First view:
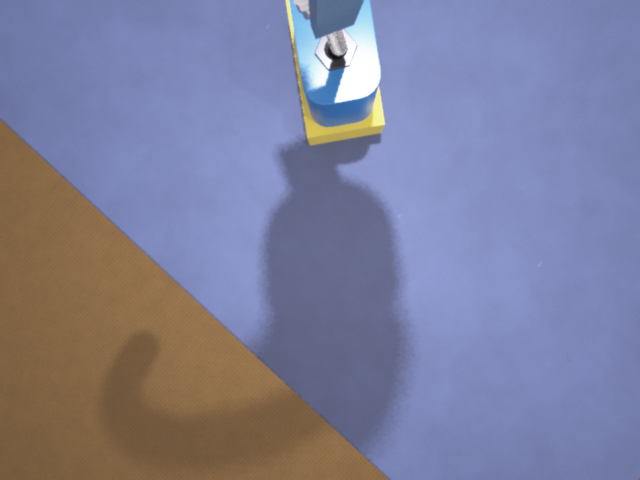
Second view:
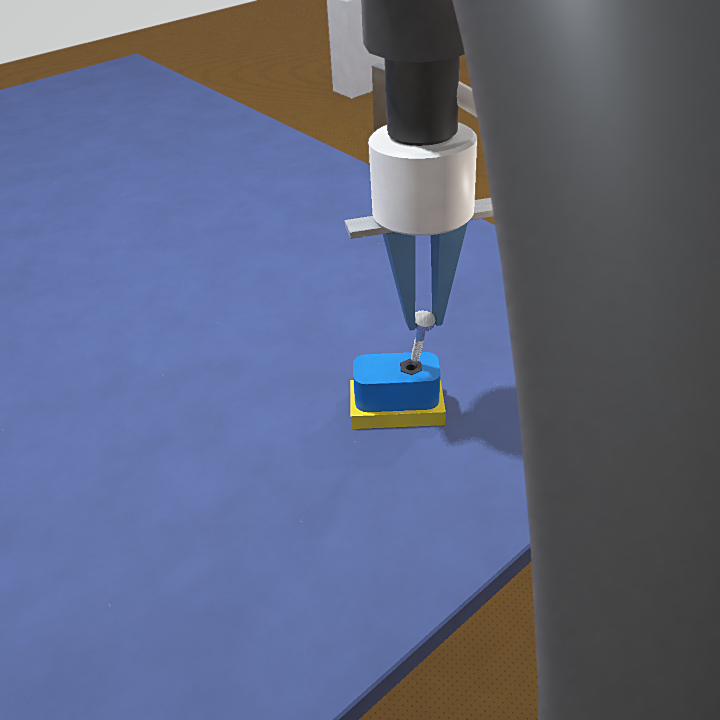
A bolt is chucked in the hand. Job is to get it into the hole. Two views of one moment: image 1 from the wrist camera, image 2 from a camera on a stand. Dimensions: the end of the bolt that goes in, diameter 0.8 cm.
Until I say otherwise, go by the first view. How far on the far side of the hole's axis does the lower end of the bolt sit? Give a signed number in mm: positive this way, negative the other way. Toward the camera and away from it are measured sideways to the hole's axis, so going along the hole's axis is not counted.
-3.5

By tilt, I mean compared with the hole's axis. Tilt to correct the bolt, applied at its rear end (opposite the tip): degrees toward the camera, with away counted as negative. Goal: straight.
-8°

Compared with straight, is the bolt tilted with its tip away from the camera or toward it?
It's tilted with its tip away from the camera.

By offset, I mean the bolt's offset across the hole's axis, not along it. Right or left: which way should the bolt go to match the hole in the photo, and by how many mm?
Left, 1.6 mm

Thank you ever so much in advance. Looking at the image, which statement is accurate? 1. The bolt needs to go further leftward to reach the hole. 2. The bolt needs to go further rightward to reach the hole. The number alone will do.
1

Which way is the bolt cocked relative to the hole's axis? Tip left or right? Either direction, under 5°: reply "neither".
Right

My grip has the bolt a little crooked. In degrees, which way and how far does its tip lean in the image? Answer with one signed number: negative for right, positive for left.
-7°
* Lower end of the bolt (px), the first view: x=339, y=46
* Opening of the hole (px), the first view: x=335, y=48
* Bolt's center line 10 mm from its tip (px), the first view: x=336, y=37
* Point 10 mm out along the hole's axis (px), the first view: x=335, y=36
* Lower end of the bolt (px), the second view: x=415, y=358
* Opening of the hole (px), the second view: x=410, y=366
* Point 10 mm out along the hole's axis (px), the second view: x=411, y=357
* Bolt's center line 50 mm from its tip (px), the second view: x=424, y=318
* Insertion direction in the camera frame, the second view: [0.04, 0.75, 0.66]
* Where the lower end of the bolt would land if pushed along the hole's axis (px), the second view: x=415, y=364
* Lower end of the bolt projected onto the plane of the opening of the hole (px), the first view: x=339, y=55

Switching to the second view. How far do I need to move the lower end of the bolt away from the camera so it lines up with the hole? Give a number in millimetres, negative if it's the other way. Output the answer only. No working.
-1.5

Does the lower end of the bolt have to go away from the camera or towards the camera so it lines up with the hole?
Towards

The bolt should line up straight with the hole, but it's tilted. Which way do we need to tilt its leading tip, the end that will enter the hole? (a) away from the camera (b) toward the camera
b

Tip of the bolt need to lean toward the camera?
Yes
